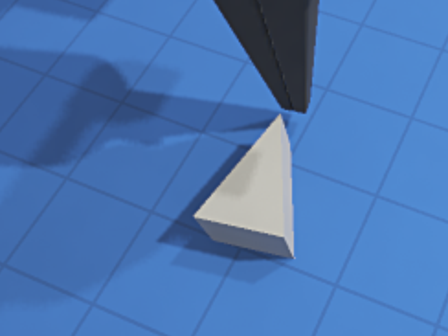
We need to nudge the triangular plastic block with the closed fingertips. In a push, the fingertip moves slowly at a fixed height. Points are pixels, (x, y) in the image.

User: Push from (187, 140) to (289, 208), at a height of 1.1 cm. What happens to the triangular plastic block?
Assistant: It slides, and turns clockwise by about 55° (seen from above).
